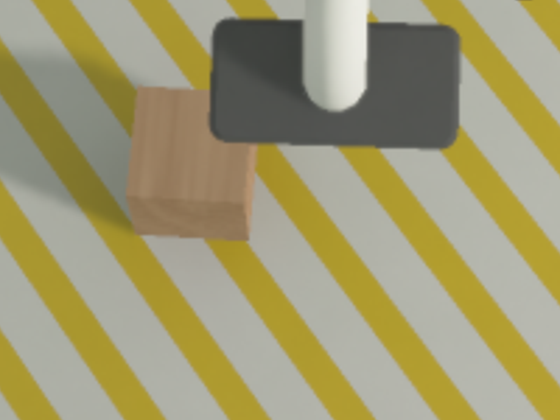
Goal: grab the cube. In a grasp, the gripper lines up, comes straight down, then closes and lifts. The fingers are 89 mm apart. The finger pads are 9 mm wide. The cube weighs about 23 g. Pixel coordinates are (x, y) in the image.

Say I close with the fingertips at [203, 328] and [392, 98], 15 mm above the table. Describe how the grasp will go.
The fingers miss it, and close on air.
